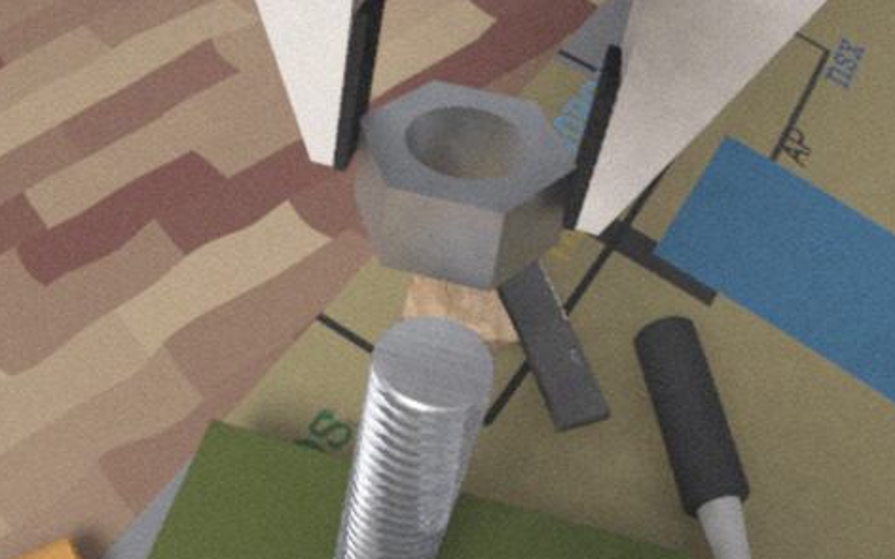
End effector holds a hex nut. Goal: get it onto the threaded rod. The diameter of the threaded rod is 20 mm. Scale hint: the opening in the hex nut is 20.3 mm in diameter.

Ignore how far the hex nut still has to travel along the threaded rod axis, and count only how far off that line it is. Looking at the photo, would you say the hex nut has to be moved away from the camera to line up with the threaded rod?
No

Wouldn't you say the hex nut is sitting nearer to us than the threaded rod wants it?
No

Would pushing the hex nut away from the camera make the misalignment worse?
Yes

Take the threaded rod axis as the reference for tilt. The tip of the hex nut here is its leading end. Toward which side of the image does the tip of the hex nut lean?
Right

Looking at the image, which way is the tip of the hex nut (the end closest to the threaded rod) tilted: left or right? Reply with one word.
right

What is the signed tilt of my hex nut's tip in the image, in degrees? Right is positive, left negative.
4°
